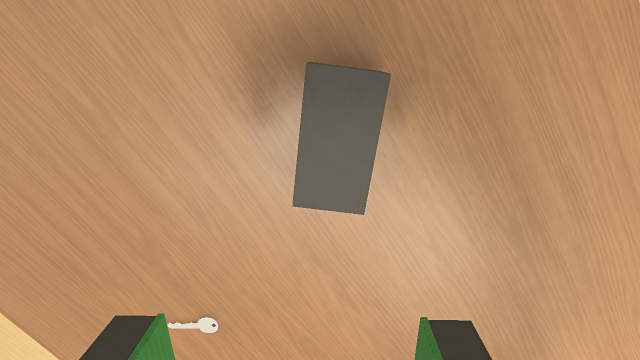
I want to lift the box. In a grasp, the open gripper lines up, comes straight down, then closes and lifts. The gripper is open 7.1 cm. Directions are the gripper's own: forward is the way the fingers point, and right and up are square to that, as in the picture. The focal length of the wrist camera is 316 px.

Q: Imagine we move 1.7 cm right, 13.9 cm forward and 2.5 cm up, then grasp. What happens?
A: It's held firmly, and lifts cleanly.

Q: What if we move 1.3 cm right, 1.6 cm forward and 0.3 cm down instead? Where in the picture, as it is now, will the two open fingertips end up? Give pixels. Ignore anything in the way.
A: (233, 306) and (443, 309)

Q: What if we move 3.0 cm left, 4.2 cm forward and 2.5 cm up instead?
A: (133, 197) and (316, 198)

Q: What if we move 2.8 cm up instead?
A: (151, 255) and (428, 257)

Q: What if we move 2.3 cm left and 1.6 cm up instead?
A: (77, 293) and (336, 296)
